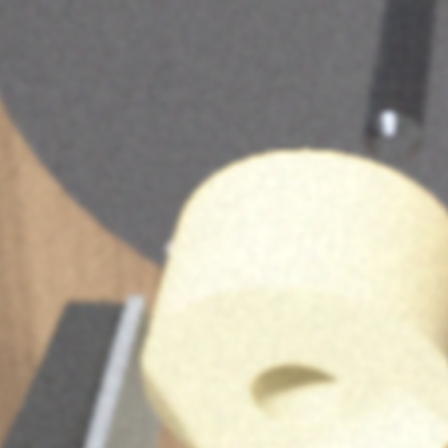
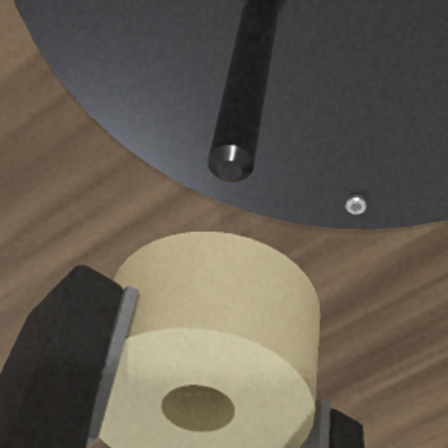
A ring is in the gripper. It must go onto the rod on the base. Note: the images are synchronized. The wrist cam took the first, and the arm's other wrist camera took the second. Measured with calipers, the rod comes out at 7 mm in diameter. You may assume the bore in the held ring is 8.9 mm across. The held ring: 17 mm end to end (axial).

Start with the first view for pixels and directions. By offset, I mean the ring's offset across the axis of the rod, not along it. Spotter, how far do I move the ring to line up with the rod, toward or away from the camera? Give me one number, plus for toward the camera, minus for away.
-4 mm

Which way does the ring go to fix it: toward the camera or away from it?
Away from the camera, 4 mm.

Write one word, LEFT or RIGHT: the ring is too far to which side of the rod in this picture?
LEFT
